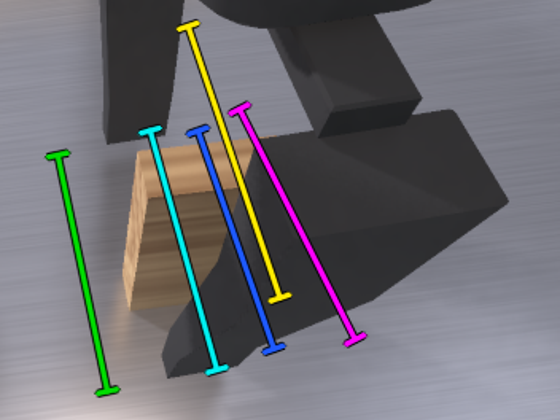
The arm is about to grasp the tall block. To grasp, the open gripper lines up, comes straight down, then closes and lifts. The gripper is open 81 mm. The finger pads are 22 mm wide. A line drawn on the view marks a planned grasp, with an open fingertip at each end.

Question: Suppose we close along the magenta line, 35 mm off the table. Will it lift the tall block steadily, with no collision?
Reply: No.
